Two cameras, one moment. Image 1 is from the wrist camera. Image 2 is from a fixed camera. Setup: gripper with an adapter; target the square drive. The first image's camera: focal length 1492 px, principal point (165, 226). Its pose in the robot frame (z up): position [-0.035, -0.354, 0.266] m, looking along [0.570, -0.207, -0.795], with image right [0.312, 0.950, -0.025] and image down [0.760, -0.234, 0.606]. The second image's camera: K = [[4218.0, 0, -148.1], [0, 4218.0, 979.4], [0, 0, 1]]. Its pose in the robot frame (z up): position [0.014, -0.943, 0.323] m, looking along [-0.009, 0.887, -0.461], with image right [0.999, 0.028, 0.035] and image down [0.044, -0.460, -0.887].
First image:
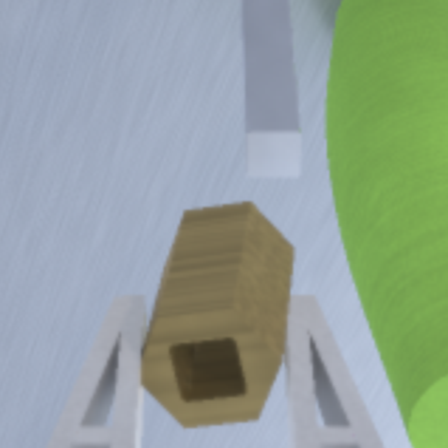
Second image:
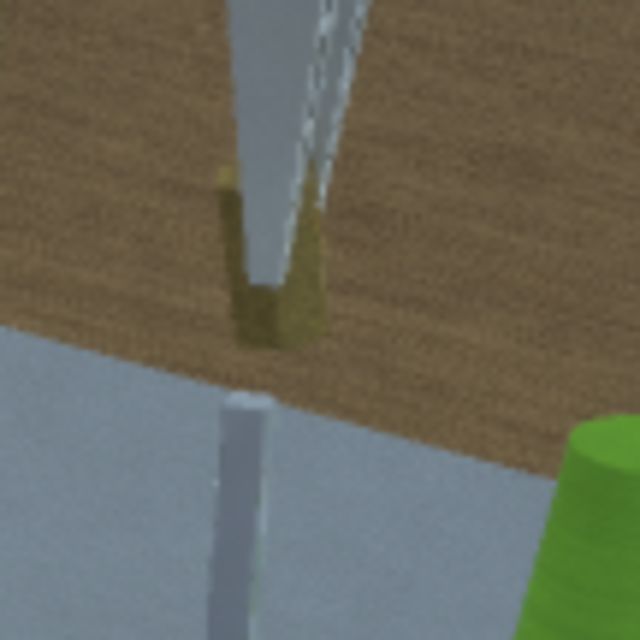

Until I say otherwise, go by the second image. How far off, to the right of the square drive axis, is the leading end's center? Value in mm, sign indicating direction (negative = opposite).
4
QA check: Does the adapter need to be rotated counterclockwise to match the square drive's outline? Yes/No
No
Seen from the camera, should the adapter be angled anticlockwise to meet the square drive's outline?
No
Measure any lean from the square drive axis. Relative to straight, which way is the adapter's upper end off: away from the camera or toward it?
Its upper end is off toward the camera.
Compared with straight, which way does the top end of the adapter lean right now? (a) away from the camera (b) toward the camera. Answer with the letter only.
b
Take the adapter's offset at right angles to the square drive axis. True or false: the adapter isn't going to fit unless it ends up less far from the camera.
False
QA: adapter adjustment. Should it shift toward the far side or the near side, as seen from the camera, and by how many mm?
Far side, 6 mm
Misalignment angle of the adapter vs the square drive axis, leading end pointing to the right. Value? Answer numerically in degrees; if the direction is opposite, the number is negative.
11
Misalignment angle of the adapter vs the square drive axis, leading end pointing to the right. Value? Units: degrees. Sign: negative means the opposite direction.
11
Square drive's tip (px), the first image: (273, 155)
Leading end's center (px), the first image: (229, 255)
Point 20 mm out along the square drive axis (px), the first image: (279, 263)
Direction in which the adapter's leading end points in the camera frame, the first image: [0.13, -0.46, 0.88]
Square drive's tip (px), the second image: (250, 400)
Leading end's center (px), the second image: (283, 332)
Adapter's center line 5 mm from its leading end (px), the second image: (279, 298)
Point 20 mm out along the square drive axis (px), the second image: (261, 263)
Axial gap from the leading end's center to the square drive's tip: 12 mm
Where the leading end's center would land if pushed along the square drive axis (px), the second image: (276, 417)
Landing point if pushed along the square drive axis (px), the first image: (228, 190)
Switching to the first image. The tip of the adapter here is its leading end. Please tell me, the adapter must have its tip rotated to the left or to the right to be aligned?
To the left.
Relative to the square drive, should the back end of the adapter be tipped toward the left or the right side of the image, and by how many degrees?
Toward the right side, 5 degrees
